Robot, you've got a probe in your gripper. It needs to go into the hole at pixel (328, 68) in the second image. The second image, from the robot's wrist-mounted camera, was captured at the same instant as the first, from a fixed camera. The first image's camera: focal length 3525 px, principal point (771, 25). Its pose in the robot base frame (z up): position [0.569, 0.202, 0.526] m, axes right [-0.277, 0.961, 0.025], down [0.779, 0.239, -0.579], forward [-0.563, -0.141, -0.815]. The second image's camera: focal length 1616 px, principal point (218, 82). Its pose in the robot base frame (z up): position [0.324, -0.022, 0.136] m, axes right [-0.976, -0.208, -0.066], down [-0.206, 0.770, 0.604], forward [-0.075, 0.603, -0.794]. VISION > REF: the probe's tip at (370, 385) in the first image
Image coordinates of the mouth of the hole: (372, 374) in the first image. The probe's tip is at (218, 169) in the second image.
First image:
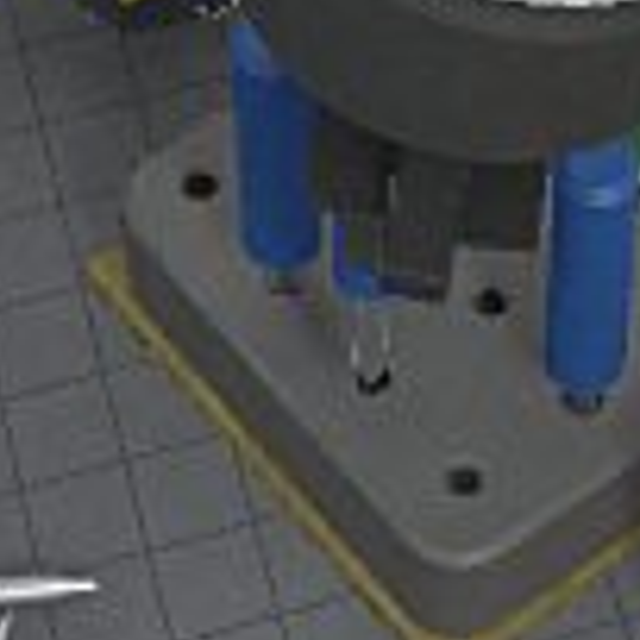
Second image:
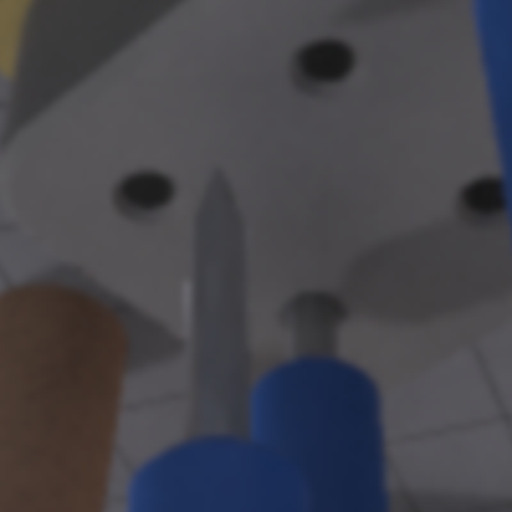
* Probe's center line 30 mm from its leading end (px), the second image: (218, 448)
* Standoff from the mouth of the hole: 13.0 mm
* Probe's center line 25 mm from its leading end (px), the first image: (373, 299)
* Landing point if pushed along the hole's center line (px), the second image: (220, 76)
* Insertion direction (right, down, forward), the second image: [0.02, -0.65, 0.76]
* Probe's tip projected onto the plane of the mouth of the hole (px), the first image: (370, 428)
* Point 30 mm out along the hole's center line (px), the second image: (341, 304)

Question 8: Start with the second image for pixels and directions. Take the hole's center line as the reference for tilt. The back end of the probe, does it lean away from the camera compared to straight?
Yes

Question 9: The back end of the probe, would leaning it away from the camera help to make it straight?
No

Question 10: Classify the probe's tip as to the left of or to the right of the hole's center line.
Left

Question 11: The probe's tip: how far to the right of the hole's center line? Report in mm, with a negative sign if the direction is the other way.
-10.3
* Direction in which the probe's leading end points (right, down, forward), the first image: [-0.11, 0.62, 0.77]
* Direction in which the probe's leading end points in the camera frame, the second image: [0.00, -0.67, 0.74]
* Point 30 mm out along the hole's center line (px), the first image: (371, 274)

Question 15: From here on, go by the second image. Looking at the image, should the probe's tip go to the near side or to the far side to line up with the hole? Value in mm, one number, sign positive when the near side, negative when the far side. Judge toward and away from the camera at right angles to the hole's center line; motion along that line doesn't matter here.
0.8

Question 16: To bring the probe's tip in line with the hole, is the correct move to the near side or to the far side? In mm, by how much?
Near side, 0.8 mm

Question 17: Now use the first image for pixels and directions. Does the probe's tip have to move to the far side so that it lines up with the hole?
Yes

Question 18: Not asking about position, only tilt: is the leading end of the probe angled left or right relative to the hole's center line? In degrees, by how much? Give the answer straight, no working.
Left, 2°
